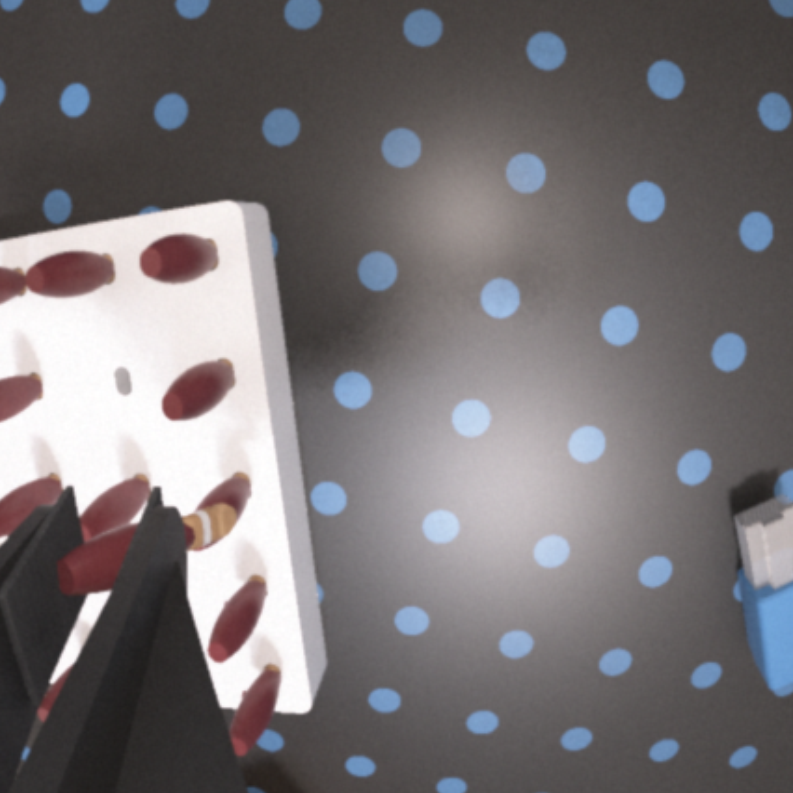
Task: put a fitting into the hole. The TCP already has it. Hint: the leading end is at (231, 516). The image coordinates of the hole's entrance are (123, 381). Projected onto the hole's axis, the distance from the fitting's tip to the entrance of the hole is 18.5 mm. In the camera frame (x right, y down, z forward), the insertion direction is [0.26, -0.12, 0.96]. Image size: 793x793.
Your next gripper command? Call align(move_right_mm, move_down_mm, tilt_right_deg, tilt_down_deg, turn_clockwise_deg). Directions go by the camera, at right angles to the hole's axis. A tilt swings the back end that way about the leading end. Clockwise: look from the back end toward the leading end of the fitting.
align(-27.7, -15.8, 17, 7, 0)
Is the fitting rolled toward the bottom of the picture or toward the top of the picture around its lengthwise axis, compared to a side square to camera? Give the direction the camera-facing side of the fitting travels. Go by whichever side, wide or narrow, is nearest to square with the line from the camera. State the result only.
down
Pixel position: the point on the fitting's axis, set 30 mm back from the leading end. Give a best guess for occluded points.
(91, 568)
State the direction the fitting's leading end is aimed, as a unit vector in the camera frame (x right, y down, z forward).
[0.52, 0.01, 0.85]
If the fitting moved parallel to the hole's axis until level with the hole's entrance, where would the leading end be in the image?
(264, 476)
